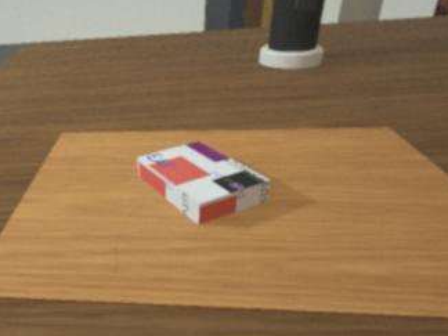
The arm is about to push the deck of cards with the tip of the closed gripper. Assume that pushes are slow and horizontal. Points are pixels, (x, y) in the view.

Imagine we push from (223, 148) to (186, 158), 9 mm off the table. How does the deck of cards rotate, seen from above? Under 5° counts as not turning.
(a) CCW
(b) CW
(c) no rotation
a
